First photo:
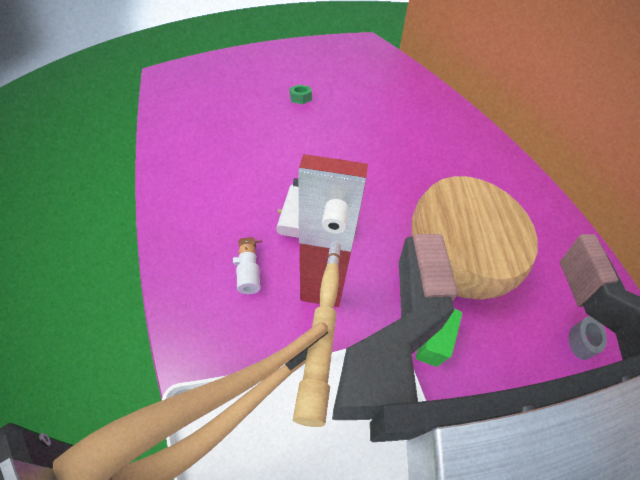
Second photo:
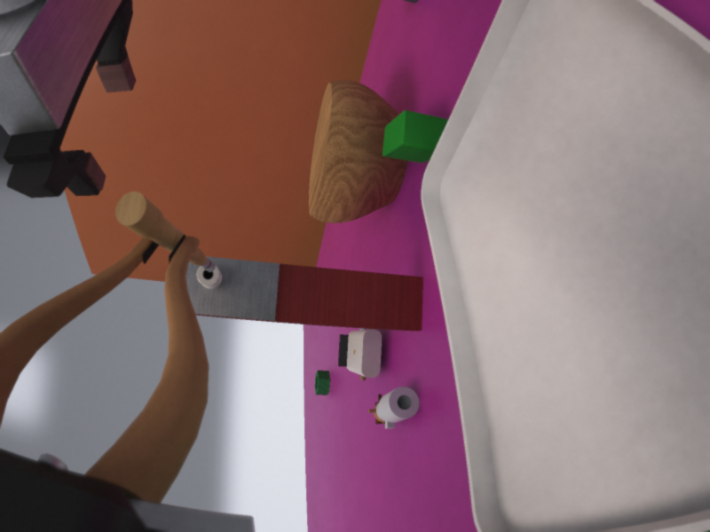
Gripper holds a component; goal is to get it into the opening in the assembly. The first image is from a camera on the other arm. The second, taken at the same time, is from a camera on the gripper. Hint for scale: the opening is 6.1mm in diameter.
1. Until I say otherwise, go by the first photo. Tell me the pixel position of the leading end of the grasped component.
(335,245)
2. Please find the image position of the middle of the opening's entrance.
(333,226)
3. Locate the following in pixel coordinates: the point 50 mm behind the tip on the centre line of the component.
(323,329)
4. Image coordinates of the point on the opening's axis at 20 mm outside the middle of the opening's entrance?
(327,257)
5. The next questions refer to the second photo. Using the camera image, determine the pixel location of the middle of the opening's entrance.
(208,274)
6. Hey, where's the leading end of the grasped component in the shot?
(210,266)
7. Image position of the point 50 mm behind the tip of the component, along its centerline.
(175,241)
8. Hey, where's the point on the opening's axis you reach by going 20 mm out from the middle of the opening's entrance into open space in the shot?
(202,268)
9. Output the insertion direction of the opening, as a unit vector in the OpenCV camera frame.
[-0.21, 0.17, 0.96]
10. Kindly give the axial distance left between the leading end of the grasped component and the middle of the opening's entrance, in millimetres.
10.3 mm
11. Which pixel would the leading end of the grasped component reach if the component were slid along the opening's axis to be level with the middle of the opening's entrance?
(213,270)
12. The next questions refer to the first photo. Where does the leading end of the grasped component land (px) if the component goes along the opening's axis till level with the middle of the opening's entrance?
(338,229)
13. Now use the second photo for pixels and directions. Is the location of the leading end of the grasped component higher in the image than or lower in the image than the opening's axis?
Higher
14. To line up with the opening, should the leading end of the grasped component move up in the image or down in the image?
Down
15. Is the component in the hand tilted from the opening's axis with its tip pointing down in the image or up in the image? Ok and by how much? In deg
Down, 2°
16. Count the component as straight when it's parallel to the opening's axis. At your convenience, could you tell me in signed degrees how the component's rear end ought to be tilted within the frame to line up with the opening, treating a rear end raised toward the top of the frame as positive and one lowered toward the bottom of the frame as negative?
-2°
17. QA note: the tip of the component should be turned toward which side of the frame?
Left
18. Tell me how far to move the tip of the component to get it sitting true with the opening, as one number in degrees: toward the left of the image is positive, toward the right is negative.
10°
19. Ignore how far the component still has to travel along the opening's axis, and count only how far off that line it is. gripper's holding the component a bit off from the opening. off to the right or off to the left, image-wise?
to the right
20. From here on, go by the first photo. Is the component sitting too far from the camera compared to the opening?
Yes
